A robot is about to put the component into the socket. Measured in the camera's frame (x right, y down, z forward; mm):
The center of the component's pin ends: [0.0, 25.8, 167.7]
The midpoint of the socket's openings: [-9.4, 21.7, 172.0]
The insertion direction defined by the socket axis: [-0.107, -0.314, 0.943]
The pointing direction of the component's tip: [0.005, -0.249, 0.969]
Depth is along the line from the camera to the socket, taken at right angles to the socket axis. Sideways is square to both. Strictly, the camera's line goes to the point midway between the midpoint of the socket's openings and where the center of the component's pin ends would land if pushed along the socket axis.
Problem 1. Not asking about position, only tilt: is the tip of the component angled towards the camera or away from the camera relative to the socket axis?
Away
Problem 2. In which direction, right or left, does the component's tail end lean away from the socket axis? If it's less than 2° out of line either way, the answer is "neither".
Left
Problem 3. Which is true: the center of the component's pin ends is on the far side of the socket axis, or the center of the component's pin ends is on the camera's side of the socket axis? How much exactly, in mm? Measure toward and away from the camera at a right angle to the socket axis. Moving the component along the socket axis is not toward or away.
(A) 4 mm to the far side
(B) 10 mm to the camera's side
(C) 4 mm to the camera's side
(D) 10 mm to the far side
A
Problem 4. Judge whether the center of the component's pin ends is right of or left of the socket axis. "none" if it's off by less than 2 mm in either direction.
Right
